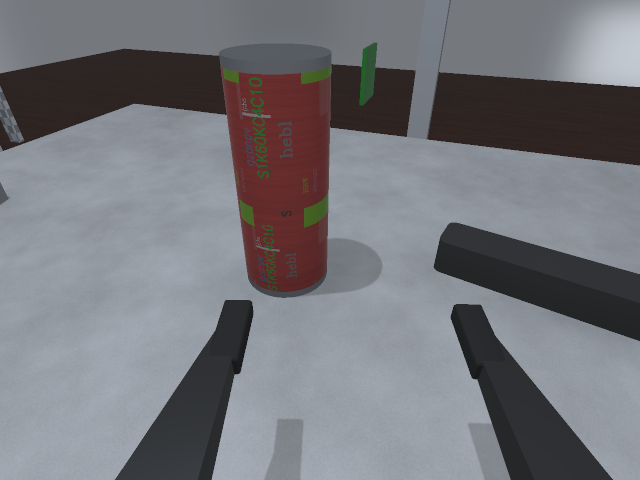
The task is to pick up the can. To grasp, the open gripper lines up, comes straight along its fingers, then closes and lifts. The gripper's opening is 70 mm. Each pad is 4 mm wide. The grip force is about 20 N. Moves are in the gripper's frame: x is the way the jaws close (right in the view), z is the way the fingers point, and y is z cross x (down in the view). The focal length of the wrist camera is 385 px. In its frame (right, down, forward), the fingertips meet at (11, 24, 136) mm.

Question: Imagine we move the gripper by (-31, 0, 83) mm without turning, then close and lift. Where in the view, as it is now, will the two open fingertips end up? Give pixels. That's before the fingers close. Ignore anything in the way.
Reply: (221, 195) and (352, 197)

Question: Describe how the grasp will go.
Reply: A finger catches its edge, and pushes it aside.
